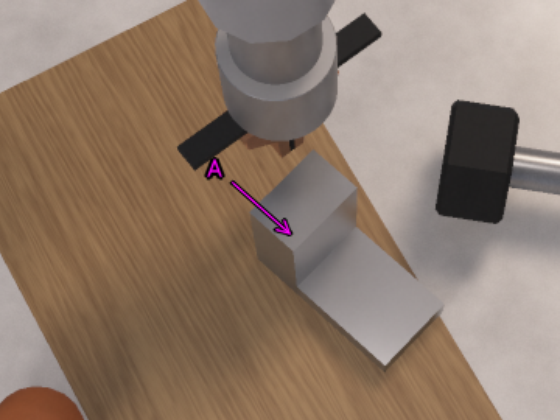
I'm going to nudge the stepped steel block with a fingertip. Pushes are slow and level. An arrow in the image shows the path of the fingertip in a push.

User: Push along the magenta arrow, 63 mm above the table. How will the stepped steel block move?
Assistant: It slides, and turns counterclockwise by about 10° (seen from above).
